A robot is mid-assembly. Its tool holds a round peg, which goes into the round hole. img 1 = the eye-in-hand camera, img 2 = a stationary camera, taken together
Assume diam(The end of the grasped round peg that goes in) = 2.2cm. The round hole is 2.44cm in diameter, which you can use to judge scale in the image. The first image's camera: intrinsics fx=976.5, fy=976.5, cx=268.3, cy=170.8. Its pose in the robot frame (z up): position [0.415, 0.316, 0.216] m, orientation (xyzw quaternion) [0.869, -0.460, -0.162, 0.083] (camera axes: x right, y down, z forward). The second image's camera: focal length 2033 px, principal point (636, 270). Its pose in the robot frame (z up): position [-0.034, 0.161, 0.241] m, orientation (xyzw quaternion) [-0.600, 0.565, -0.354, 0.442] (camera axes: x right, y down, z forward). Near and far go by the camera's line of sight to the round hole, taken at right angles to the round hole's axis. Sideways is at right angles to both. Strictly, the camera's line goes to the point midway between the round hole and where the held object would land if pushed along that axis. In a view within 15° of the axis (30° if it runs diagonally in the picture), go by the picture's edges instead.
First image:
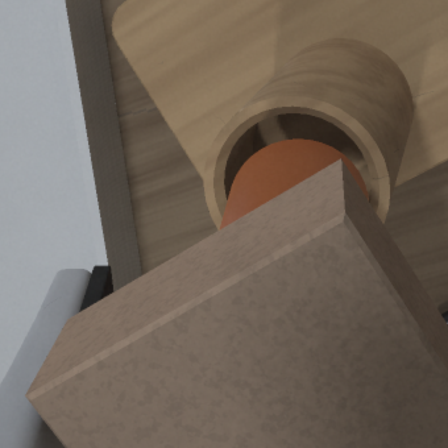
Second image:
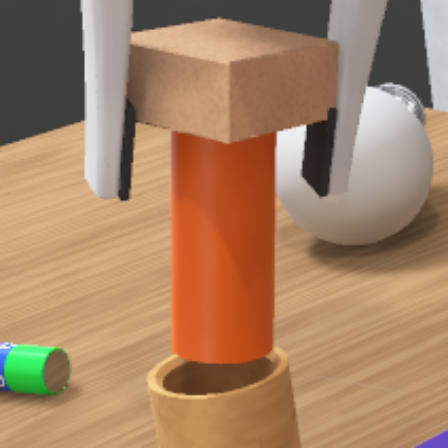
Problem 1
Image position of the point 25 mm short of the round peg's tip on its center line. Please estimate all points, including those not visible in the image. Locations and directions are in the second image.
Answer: (223, 236)
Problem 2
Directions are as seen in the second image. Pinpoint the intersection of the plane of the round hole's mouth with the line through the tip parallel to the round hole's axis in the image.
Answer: (226, 368)
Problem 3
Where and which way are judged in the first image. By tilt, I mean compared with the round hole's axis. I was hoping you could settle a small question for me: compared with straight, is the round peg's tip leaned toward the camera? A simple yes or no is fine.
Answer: No
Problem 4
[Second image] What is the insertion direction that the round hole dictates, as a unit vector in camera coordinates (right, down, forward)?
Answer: [0.07, 0.93, 0.36]
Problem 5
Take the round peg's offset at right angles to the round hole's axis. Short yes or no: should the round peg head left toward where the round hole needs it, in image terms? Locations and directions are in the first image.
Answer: Yes
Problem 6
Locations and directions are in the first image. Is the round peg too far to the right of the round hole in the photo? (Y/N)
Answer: Y
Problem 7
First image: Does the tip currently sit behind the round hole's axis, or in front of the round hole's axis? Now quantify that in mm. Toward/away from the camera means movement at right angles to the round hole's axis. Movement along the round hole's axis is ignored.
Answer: 0.3 mm behind
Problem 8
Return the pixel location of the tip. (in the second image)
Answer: (222, 346)
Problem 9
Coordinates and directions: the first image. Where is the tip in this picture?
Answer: (298, 206)
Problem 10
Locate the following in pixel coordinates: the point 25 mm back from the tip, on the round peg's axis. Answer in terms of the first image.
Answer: (294, 269)
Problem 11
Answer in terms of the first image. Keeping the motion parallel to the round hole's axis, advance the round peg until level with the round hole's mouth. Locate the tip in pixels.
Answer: (304, 195)
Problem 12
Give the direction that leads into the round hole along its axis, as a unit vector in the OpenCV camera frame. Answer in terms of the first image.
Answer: [0.21, -0.29, 0.93]
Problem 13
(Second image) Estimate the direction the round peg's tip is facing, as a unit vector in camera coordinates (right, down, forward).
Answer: [-0.06, 0.95, 0.29]
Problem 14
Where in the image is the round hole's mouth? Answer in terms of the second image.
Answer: (217, 368)
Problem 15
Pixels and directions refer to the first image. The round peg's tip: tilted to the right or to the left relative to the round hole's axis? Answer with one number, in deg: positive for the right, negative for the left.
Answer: -8
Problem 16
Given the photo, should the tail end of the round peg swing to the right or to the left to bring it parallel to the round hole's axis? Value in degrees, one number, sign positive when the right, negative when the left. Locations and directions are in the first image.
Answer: -8
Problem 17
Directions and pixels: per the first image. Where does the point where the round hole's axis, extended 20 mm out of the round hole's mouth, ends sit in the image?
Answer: (269, 232)
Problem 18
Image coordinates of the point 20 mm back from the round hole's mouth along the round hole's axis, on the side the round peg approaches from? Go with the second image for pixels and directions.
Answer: (204, 284)
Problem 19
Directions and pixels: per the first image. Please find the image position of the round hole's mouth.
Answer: (295, 188)
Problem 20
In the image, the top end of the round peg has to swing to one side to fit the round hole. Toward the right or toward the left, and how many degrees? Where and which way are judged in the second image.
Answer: Toward the left, 9°
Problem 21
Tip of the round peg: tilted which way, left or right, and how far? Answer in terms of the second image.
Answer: 9° to the left
